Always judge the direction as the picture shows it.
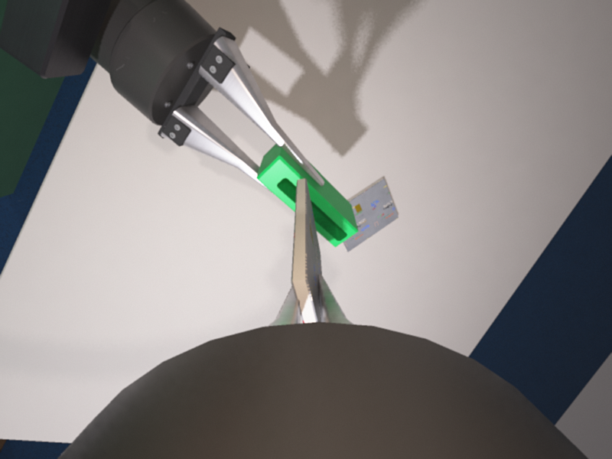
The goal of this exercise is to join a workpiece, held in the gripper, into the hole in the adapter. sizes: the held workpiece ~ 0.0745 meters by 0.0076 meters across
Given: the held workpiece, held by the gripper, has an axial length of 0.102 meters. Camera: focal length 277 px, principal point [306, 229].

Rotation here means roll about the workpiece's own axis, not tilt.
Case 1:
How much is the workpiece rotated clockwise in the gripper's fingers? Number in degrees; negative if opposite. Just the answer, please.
-9
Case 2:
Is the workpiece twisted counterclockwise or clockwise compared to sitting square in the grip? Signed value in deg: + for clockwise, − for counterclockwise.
-9
